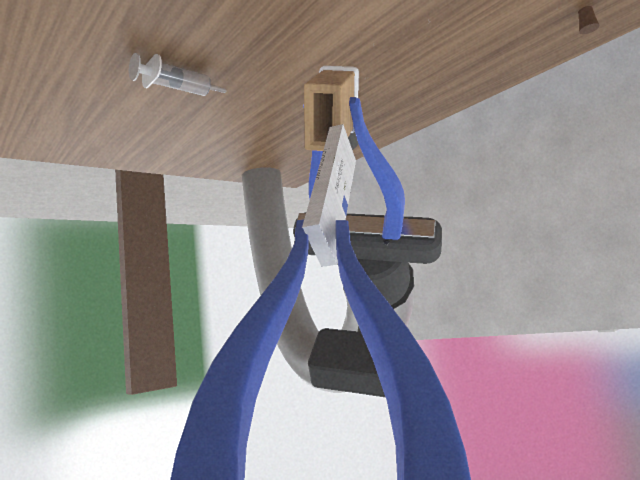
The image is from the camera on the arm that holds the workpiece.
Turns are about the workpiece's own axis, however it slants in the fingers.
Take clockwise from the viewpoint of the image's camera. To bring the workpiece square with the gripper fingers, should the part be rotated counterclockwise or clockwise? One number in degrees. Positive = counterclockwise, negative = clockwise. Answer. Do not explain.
-19.9
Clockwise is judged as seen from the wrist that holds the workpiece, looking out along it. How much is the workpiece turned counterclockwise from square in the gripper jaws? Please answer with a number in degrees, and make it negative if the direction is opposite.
19.9
